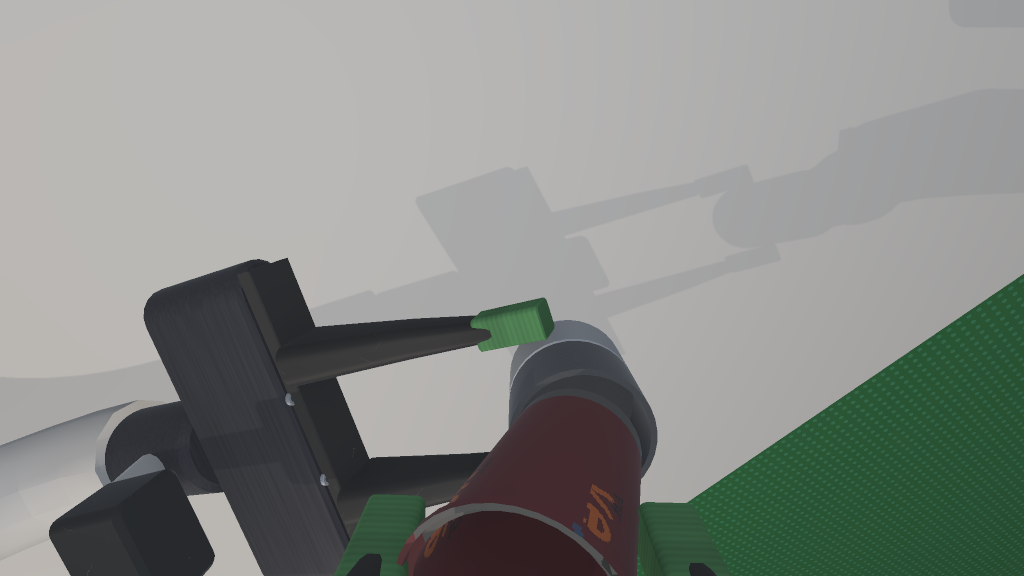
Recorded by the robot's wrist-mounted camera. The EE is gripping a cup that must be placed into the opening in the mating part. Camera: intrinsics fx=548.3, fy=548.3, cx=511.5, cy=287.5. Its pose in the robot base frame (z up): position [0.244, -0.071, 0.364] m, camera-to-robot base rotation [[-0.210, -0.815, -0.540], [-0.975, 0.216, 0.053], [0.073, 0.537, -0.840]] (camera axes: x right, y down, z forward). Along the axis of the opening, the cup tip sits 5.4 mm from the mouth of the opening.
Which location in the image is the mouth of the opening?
(582, 439)
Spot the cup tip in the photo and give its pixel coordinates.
(575, 449)
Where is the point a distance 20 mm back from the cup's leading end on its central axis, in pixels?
(559, 493)
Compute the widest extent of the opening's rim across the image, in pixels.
137
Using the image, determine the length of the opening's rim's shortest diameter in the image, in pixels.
125
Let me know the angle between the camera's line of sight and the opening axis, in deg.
28
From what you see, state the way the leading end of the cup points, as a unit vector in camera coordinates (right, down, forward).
[0.29, -0.19, 0.94]
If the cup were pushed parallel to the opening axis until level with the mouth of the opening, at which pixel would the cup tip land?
(573, 439)
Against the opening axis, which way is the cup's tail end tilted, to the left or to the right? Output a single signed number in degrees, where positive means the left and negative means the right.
16
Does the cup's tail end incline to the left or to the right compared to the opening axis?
left
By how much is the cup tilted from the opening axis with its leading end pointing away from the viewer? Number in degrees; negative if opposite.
4
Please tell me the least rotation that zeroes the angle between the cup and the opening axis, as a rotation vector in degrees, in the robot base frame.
[15, -4, -6]
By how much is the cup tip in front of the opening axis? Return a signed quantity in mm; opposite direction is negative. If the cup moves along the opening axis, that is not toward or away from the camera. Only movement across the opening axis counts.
1
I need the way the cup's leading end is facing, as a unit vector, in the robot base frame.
[-0.41, -0.27, -0.87]
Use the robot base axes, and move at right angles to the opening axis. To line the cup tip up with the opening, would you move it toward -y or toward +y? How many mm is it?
2 mm -y
